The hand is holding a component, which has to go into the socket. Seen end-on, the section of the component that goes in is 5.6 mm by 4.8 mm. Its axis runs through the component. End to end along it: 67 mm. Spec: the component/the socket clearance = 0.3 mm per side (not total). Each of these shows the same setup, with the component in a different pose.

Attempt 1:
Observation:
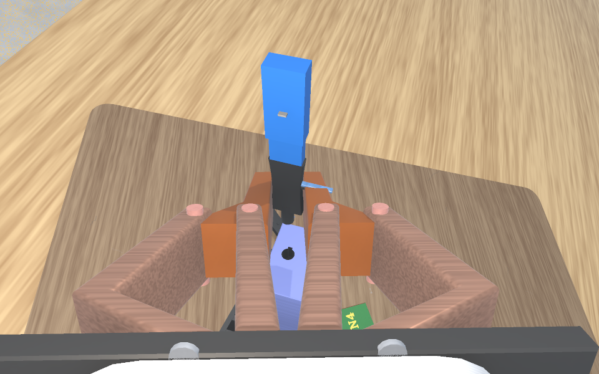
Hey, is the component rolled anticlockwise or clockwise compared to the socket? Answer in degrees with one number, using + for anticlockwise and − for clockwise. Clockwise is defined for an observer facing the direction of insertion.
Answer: 0
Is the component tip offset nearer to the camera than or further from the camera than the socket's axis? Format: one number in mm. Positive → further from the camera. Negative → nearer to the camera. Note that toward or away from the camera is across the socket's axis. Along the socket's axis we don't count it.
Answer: 0
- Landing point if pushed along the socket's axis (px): (287, 254)

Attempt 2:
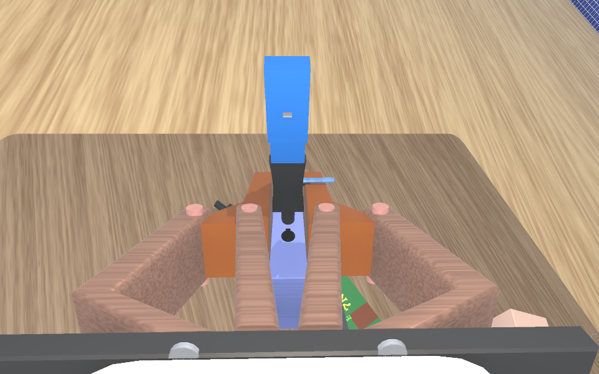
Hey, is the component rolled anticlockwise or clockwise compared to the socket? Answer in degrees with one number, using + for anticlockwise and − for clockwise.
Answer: 0
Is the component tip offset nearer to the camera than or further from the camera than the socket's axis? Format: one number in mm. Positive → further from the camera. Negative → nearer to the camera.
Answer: 0
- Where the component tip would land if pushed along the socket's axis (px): (288, 236)

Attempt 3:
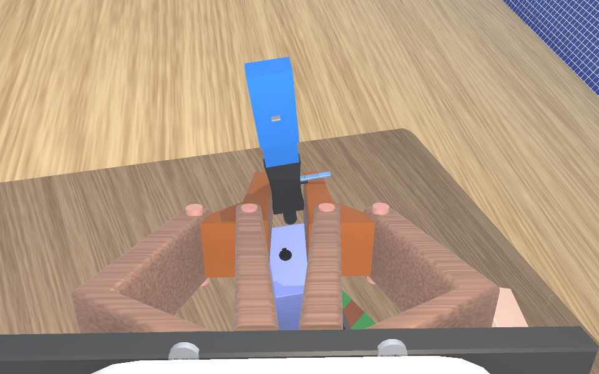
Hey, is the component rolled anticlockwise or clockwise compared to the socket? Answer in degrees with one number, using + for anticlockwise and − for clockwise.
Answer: -2
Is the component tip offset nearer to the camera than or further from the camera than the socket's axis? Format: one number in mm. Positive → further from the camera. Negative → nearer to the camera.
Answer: -1
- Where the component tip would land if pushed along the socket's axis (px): (290, 257)

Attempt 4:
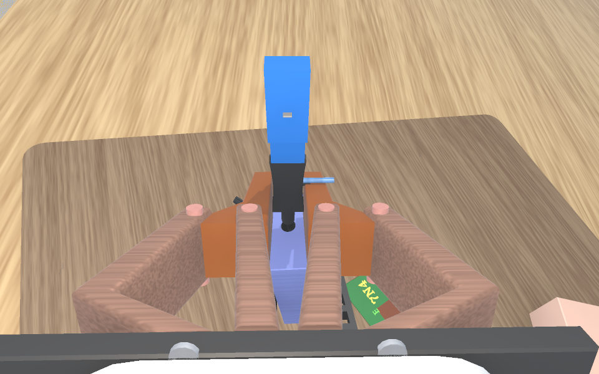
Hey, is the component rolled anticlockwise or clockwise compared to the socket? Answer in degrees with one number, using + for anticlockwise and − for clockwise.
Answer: 1
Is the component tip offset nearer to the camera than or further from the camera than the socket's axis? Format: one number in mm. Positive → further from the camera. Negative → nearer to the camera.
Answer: 1
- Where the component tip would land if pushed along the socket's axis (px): (288, 222)

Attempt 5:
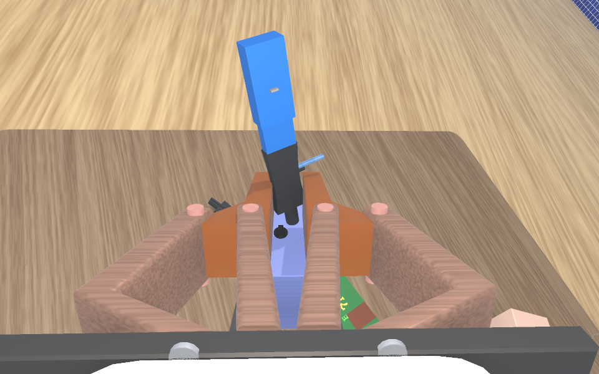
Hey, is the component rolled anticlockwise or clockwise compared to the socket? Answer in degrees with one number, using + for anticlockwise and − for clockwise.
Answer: 28
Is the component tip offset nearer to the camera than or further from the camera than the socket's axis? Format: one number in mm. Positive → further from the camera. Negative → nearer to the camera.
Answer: 1
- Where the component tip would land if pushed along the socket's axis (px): (292, 231)

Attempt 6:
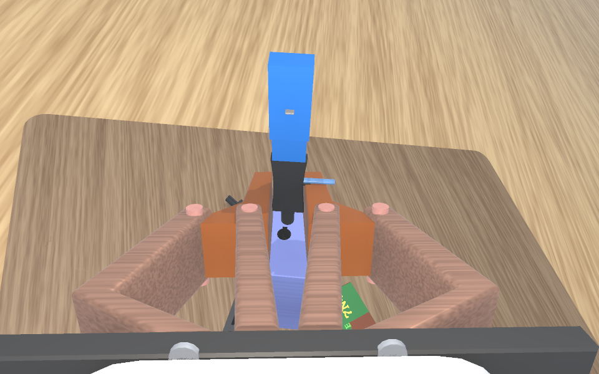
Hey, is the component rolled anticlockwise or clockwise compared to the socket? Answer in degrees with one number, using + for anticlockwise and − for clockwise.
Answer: 3
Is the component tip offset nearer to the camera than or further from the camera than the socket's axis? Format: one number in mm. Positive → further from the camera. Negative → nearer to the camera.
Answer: -1
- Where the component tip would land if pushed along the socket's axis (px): (287, 235)
